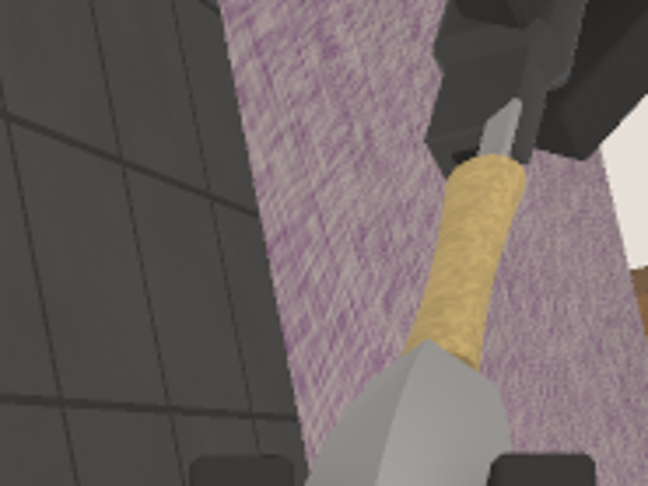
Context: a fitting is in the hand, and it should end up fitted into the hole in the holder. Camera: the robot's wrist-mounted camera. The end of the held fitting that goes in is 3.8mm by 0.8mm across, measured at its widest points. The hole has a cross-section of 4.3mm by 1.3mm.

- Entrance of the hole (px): (476, 154)
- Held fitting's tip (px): (504, 112)
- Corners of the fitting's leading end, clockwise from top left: (485, 122), (515, 96), (523, 102), (493, 127)
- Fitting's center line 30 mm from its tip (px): (430, 398)
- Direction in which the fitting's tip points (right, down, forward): [0.24, -0.81, 0.53]
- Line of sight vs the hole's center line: 44°
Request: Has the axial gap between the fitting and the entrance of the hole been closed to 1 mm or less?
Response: Yes
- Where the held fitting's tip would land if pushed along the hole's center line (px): (505, 109)
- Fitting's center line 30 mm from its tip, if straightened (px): (431, 398)
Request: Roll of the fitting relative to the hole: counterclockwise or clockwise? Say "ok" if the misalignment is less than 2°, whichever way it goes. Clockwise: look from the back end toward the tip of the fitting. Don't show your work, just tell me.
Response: Counterclockwise
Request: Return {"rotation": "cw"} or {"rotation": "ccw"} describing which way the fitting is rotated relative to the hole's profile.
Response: {"rotation": "ccw"}
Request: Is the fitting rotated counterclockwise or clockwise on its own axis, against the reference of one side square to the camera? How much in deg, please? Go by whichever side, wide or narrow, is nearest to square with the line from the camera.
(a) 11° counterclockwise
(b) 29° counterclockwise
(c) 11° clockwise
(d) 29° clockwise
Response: d
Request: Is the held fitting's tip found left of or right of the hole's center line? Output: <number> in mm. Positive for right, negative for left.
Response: +1
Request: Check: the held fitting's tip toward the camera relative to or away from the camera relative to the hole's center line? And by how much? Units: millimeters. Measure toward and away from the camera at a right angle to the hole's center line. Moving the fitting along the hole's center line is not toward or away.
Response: Toward, 5 mm
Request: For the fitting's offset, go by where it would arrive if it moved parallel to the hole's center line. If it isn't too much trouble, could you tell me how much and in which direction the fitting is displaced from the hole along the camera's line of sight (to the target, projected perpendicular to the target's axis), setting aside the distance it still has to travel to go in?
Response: 5 mm toward the camera
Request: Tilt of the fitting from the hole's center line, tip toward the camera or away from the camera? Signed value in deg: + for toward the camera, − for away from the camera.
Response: 0
